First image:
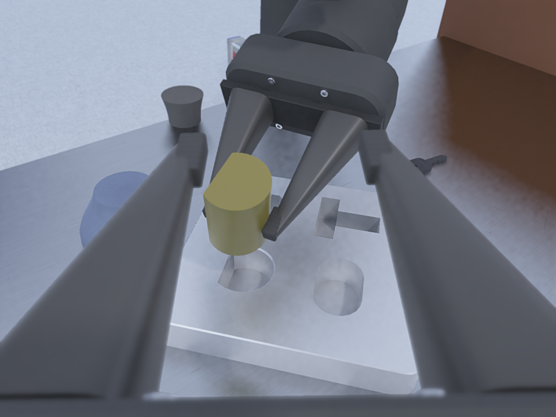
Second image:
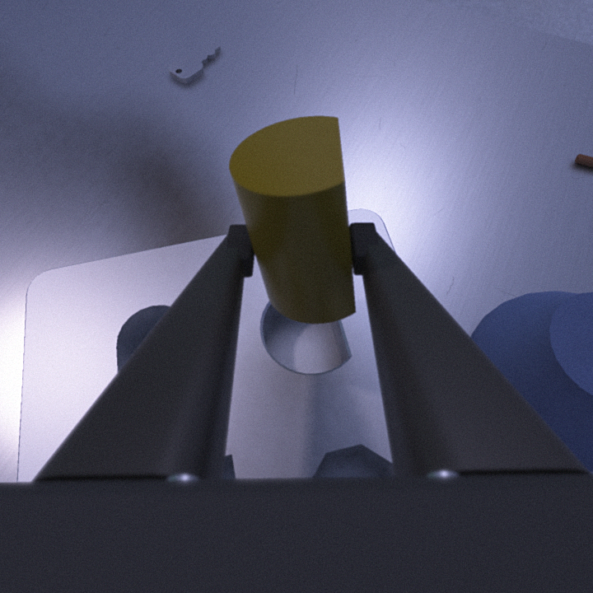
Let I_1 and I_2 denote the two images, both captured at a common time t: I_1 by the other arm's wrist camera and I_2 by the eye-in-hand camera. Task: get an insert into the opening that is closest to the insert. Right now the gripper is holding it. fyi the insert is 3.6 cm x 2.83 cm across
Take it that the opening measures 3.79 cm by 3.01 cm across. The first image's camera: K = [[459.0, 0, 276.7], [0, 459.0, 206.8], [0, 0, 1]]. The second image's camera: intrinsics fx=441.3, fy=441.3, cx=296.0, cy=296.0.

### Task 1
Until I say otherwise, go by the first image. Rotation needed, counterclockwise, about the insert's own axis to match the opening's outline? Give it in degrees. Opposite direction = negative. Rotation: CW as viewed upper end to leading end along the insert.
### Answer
12

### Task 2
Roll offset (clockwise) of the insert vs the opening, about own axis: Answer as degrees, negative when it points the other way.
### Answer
12

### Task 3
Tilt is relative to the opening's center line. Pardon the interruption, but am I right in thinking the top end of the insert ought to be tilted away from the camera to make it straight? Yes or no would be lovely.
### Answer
Yes

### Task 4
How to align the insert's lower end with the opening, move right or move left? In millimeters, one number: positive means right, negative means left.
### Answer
3.2
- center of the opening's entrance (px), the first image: [243, 267]
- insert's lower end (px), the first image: [237, 228]
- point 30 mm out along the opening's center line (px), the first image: [243, 232]
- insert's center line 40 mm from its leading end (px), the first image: [236, 187]
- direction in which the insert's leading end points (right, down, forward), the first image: [-0.05, 0.55, 0.83]
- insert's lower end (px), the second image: [320, 280]
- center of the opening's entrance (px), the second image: [310, 325]
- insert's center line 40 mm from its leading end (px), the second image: [303, 173]
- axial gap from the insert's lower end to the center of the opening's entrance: 33.5 mm
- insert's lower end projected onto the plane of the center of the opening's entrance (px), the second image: [317, 321]
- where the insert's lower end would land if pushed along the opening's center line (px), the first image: [238, 267]
